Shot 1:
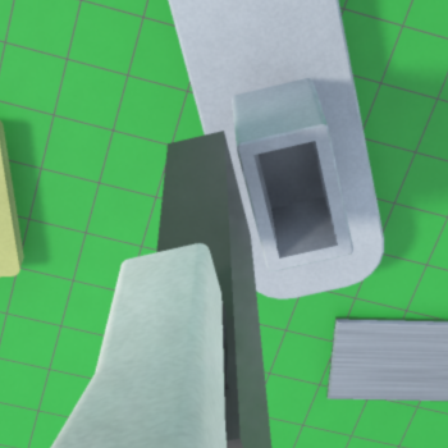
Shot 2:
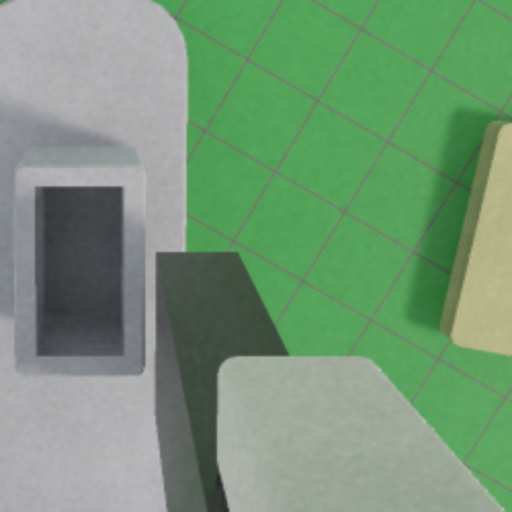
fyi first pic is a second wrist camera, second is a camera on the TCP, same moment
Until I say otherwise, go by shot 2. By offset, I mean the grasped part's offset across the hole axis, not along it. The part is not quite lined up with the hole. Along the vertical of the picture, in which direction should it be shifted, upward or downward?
Upward

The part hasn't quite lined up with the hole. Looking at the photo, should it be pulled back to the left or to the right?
It should be pulled back to the left.

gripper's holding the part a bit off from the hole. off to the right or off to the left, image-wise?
to the right

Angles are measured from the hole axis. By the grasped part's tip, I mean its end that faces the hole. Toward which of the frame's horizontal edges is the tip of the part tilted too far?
Toward the top edge

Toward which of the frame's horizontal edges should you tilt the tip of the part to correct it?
Toward the bottom edge

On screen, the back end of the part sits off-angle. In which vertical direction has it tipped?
Down
